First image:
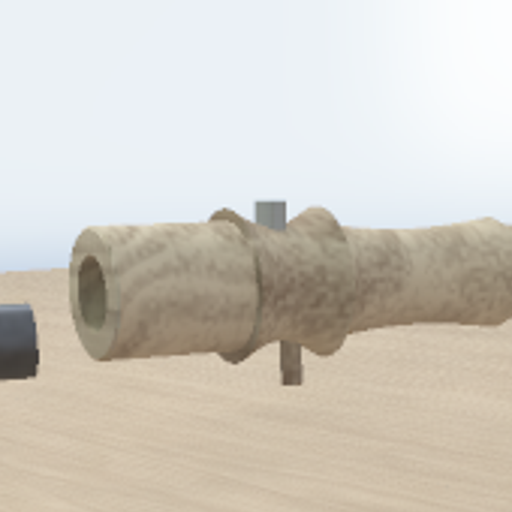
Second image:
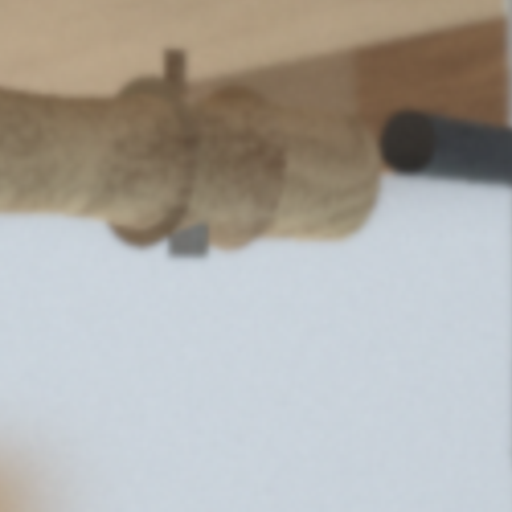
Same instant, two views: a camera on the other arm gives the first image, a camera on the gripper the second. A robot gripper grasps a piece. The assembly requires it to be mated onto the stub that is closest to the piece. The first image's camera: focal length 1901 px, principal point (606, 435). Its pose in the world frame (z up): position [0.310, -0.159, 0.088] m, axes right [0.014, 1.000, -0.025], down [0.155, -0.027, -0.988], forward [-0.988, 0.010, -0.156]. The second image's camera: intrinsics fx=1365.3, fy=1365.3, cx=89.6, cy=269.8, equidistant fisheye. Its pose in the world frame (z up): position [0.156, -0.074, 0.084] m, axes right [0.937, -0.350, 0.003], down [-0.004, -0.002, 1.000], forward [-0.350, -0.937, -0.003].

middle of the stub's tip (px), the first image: (31, 340)
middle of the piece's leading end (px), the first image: (92, 294)
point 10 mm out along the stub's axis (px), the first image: (143, 333)
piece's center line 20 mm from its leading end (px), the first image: (287, 283)
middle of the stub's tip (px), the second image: (407, 142)
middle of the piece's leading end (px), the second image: (336, 177)
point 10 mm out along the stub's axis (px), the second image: (349, 135)
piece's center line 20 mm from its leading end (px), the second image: (174, 164)
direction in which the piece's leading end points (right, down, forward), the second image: [0.82, 0.01, 0.57]
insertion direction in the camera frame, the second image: [0.72, 0.00, 0.70]
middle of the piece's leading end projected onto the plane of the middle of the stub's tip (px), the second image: (373, 180)
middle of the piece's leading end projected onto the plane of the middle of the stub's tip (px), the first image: (21, 298)
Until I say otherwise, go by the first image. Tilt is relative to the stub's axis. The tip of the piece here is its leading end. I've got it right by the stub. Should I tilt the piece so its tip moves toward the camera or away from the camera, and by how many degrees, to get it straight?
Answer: Tip away from the camera, 10°
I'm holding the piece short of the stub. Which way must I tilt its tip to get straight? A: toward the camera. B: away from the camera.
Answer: B
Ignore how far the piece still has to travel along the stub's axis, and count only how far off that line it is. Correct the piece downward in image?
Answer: Yes
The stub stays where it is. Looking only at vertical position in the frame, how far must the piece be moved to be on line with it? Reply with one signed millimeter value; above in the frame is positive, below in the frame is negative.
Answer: -3.9 mm
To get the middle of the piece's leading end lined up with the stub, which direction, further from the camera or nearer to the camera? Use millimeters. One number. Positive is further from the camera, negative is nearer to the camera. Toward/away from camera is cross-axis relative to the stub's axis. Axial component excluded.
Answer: -3.8
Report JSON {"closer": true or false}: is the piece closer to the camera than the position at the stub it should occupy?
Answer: {"closer": false}
